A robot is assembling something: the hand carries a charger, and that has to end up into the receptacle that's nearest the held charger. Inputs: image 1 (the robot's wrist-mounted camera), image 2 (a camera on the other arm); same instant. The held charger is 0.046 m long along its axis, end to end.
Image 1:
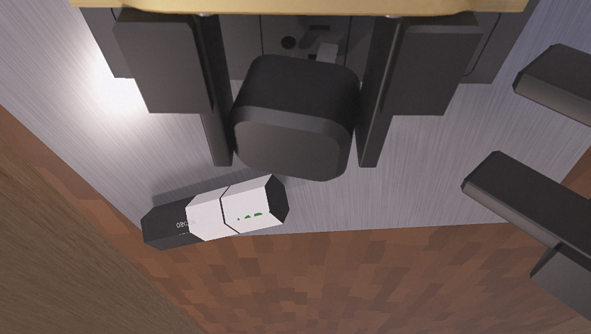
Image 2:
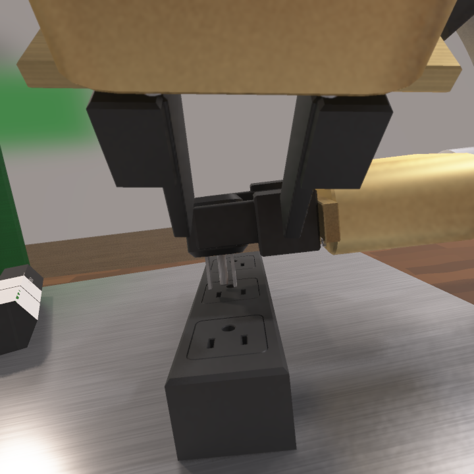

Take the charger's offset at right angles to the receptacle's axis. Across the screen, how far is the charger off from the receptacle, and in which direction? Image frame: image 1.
3.5 mm to the right
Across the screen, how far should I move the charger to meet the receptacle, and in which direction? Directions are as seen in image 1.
3.5 mm to the left
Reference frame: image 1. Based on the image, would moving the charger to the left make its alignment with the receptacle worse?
No
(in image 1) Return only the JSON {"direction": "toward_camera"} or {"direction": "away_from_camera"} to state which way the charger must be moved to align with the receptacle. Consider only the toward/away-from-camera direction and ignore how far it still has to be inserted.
{"direction": "toward_camera"}
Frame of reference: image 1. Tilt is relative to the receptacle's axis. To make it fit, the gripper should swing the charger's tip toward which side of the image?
Left
